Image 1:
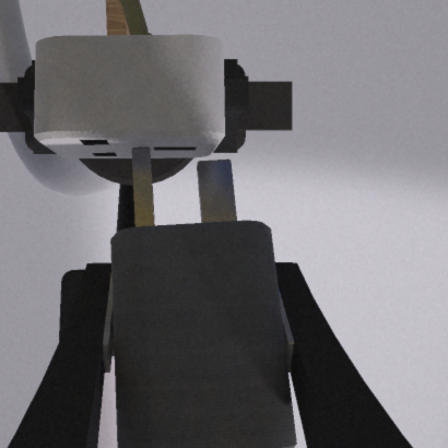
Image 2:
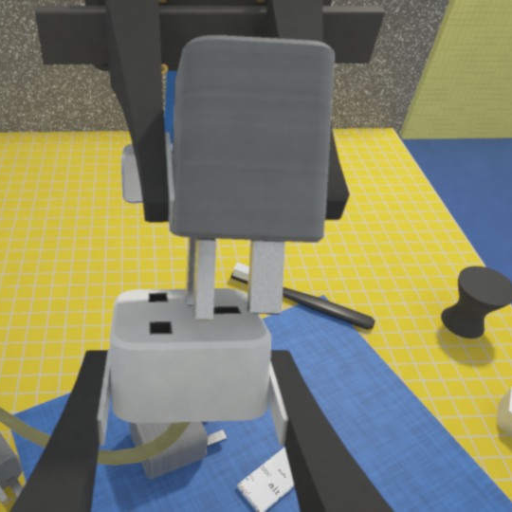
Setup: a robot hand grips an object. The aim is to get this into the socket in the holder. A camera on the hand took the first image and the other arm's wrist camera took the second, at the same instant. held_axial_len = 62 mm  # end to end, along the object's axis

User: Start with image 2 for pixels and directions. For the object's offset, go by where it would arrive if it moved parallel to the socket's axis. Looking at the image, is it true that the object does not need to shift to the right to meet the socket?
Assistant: Yes
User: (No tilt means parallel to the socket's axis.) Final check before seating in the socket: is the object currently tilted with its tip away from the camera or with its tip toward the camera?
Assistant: It is tilted with its tip 13° toward the camera.
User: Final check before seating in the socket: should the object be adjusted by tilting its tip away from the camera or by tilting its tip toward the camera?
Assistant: It should be adjusted by tilting its tip 13° away from the camera.
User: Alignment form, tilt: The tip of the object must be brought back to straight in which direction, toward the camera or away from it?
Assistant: The tip must be brought back 13° away from the camera.
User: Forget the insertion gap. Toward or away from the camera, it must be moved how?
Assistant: Away from the camera
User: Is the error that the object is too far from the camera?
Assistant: No
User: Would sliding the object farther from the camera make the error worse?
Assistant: No
